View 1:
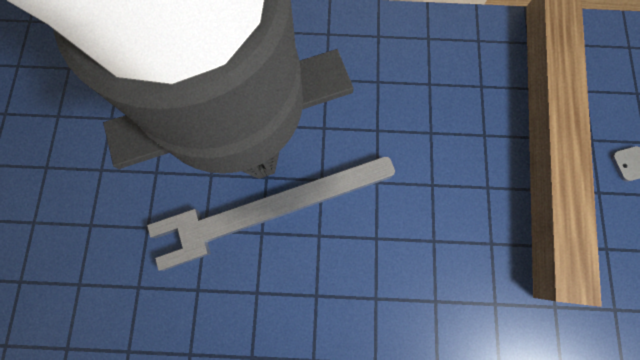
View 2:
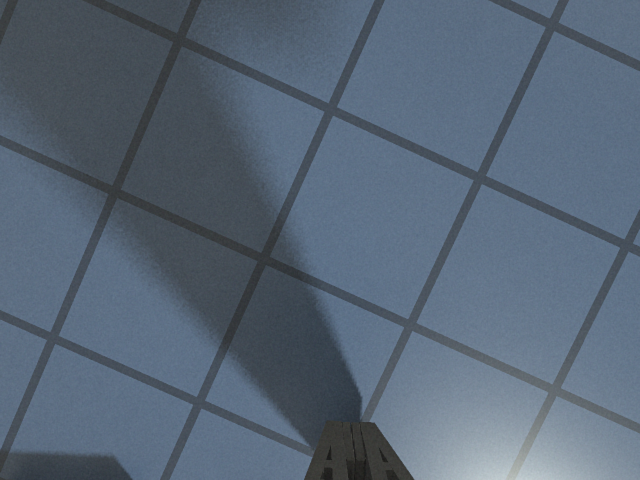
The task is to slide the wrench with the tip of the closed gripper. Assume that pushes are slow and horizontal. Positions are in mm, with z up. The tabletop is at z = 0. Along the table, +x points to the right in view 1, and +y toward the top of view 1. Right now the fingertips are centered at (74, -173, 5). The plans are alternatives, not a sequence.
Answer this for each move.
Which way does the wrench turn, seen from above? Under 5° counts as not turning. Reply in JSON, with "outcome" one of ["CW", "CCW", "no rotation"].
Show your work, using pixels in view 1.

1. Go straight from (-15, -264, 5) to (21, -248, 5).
Center of mass: (265, 209)
Path: (139, 286) to (190, 263)
Looking along the push, its line passes 14 mm right of the center of mass.
The fingertip meets that side 59° from head-on, so it slides along it, and the force ends up near the center of mass.
Answer: {"outcome": "no rotation"}

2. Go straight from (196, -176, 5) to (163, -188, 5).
Center of mass: (265, 209)
Path: (417, 170) to (377, 185)
Looking along the push, its line passes 11 mm left of the center of mass.
The fingertip meets that side 45° from head-on, so it slides along it, and the force ends up near the center of mass.
Answer: {"outcome": "no rotation"}

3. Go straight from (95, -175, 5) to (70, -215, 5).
Center of mass: (265, 209)
Path: (290, 169) to (257, 219)
Looking along the push, its line passes 1 mm right of the center of mass.
That leaves almost no lever to turn it.
Answer: {"outcome": "no rotation"}
